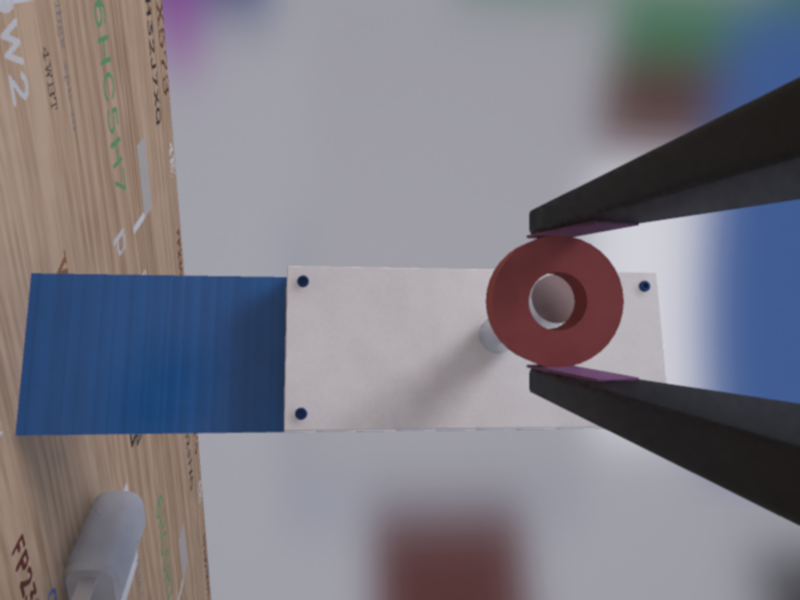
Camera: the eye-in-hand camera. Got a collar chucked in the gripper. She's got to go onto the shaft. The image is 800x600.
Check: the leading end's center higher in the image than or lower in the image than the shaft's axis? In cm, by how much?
Lower, 0.2 cm

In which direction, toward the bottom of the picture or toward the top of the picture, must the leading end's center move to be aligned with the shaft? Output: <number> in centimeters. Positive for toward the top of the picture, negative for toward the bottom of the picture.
+0.2

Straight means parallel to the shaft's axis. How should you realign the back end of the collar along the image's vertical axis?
Tilt it up

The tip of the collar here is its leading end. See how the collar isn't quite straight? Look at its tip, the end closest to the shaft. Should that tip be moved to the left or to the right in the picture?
Left

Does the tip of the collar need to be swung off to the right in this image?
No.

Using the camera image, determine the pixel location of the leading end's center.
(547, 301)

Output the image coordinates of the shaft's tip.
(555, 298)

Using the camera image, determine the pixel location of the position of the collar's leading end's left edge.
(485, 299)

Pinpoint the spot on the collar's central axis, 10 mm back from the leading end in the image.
(556, 301)

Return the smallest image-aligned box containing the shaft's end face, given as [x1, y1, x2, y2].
[531, 275, 579, 323]

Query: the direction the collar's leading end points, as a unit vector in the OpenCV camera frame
[-0.02, 0.00, 1.00]

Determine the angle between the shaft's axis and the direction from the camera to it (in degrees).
23°

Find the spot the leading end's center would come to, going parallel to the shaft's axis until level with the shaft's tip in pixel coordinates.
(542, 304)
